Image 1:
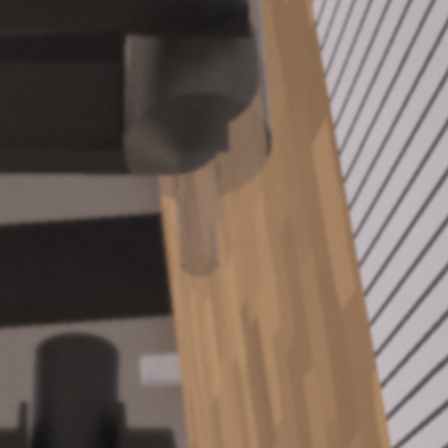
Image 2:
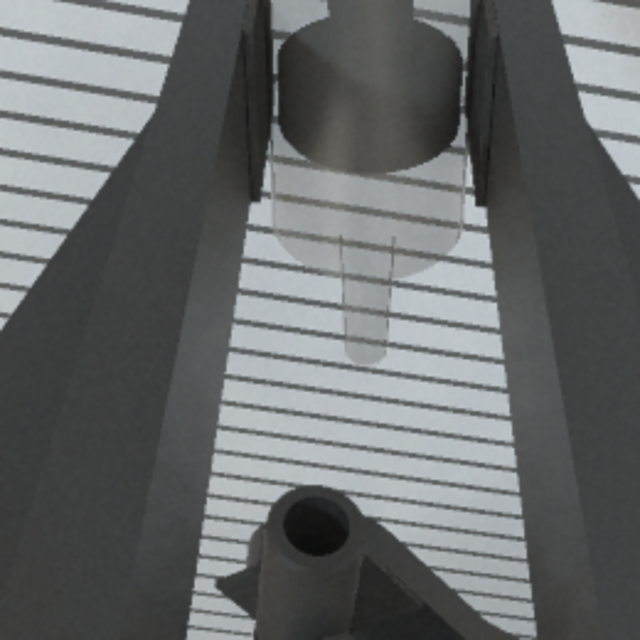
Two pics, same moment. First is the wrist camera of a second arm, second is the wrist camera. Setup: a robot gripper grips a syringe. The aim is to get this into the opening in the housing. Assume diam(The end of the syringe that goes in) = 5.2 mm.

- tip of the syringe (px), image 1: x=200, y=265
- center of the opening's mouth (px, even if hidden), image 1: x=77, y=350
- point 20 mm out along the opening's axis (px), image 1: x=82, y=200
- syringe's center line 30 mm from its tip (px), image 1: x=195, y=74
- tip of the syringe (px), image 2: x=365, y=349
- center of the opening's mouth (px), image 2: x=316, y=525
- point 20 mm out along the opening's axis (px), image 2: x=338, y=376
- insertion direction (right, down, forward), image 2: [-0.10, 0.85, 0.51]
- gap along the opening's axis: 9.3 mm
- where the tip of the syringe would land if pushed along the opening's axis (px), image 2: x=355, y=412
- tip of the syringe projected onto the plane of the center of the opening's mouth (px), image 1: x=201, y=339
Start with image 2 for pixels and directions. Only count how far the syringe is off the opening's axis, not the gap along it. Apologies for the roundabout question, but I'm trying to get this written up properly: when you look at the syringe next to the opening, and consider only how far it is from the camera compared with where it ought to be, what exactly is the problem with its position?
It's too far from the camera
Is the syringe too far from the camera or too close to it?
Too far from the camera, by 13.7 mm.
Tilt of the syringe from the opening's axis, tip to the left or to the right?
right
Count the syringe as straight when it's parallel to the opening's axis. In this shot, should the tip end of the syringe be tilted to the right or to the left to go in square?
It should be tilted to the left.
